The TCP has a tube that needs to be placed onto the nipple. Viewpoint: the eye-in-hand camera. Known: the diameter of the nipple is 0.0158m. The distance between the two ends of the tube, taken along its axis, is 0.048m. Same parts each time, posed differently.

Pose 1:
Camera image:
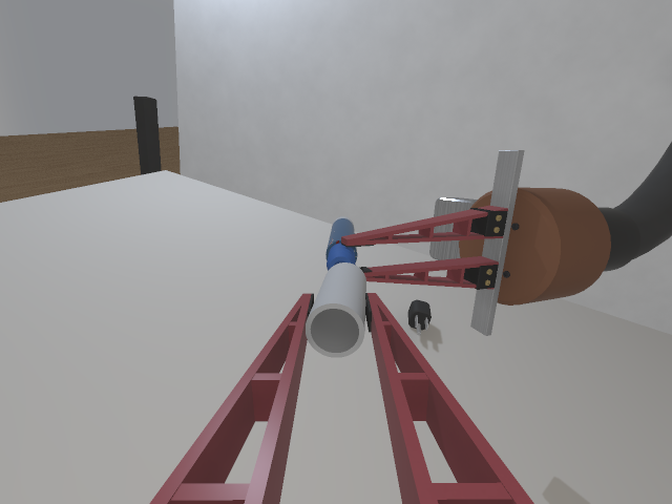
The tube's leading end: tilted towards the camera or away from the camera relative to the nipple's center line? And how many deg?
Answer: 0 degrees

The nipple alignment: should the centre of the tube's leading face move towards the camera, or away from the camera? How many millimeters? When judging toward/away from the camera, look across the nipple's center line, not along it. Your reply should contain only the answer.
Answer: towards, 1.7 mm
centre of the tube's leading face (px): (345, 282)
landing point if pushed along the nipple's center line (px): (345, 271)
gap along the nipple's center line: 17.2 mm

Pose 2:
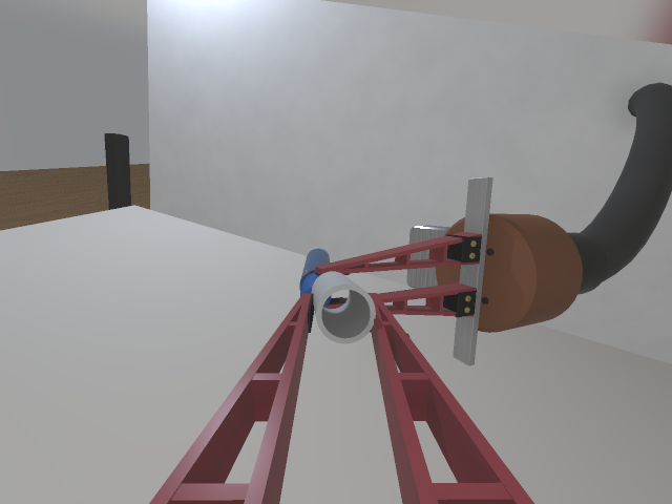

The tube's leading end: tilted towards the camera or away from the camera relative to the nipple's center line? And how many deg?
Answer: away, 7 degrees

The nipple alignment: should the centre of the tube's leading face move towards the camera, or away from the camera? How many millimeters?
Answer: away, 4.5 mm
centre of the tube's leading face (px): (332, 292)
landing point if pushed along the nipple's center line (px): (332, 289)
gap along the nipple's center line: 4.3 mm

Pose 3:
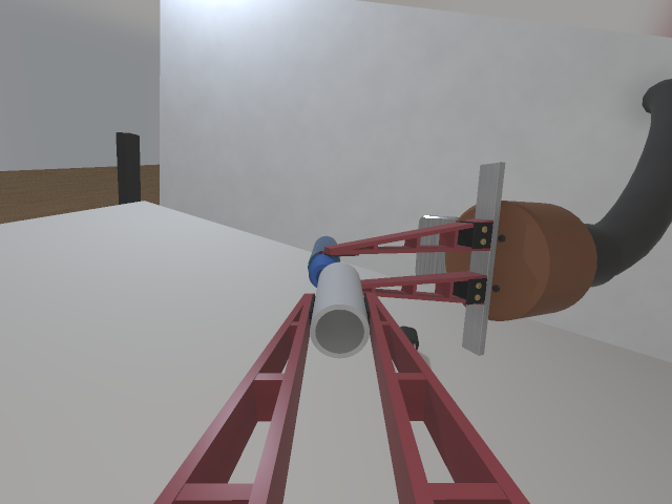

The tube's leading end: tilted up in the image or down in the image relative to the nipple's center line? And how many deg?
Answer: up, 6 degrees

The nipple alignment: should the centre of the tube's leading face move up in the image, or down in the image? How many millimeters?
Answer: up, 1.6 mm
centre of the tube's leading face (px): (339, 282)
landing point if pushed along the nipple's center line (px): (339, 280)

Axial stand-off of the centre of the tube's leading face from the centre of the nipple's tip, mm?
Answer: Hard to tell from nearly end-on: about 0 to 9 mm. A look from the side would help.

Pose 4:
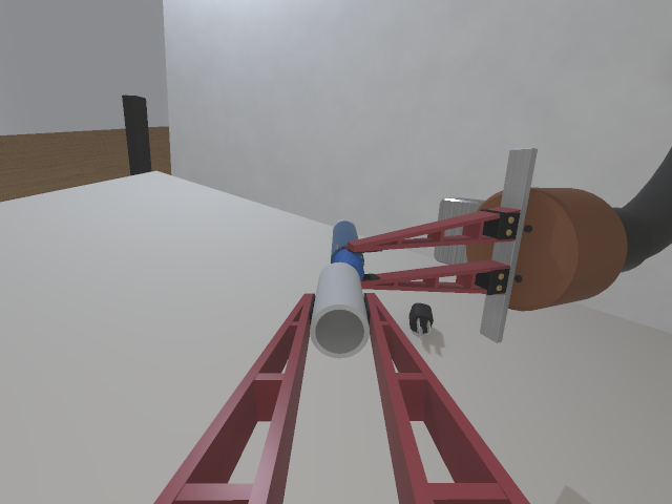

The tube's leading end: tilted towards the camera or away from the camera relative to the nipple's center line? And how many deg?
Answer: 0 degrees

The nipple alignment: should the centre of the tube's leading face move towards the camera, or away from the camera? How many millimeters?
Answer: towards, 1.2 mm
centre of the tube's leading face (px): (339, 282)
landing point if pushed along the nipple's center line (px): (339, 279)
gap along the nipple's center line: 3.9 mm

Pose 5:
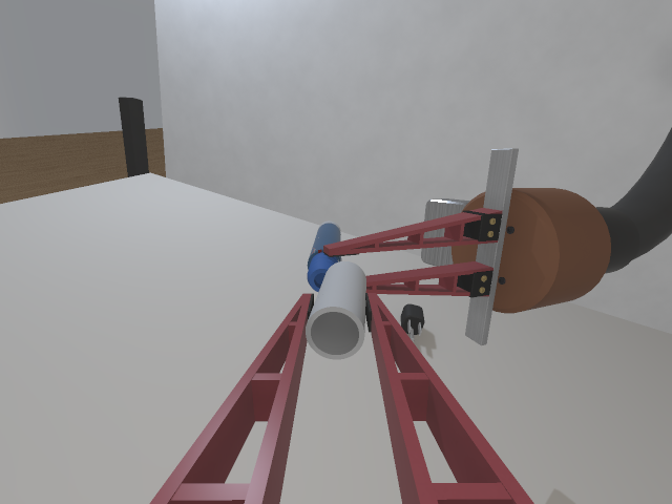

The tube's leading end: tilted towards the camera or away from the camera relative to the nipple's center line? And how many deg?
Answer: towards, 2 degrees

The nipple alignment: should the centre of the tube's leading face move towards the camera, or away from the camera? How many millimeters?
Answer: away, 0.9 mm
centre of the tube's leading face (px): (345, 280)
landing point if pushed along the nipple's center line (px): (345, 280)
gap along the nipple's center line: 1.1 mm

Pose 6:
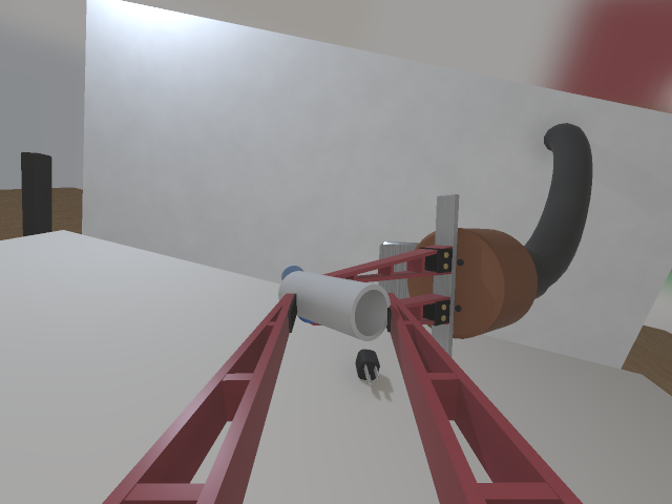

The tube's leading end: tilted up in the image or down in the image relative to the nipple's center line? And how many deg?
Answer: 0 degrees

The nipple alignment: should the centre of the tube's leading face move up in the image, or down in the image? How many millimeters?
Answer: down, 10.2 mm
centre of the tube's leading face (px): (297, 292)
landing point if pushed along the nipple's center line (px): (296, 290)
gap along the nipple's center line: 4.5 mm

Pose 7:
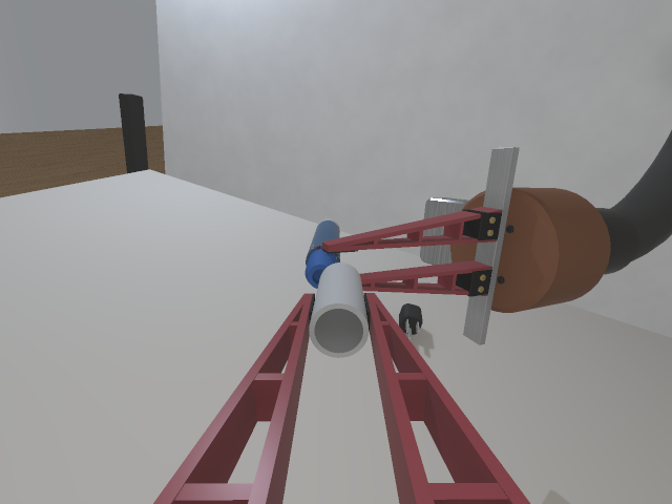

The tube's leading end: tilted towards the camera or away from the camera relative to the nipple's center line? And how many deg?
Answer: away, 1 degree

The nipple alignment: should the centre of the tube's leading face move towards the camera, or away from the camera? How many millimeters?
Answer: towards, 1.9 mm
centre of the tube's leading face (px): (340, 282)
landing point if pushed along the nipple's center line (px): (340, 282)
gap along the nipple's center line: 0.3 mm

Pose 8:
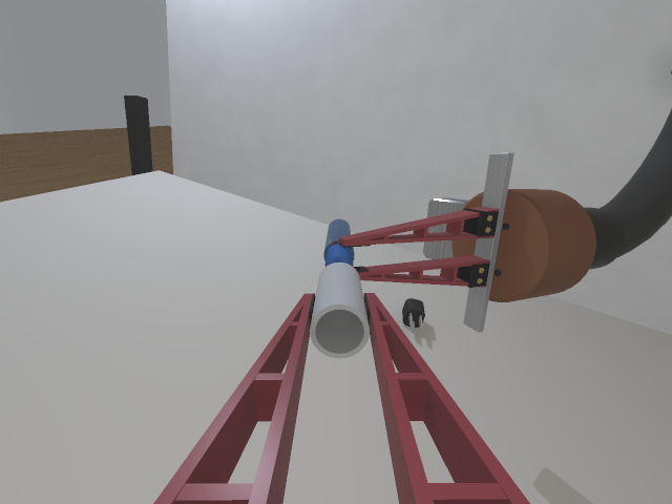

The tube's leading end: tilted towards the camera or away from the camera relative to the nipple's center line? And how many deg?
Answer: 0 degrees

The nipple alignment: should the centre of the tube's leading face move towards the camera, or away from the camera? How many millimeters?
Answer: 0.0 mm
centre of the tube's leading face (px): (339, 282)
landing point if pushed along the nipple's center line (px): (339, 267)
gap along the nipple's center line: 22.8 mm
